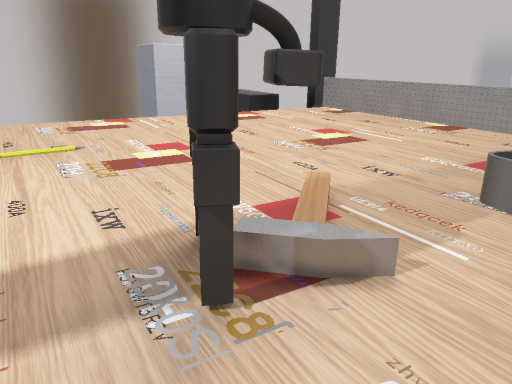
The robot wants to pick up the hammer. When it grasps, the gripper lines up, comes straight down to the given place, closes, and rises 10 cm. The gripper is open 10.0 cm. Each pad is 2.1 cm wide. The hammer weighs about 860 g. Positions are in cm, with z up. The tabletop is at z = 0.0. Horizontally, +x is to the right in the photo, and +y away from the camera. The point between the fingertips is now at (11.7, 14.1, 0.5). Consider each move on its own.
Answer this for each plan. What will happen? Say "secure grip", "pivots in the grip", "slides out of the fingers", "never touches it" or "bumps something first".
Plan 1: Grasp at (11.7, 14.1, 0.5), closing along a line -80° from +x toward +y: never touches it
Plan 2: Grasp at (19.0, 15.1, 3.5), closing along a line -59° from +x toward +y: never touches it
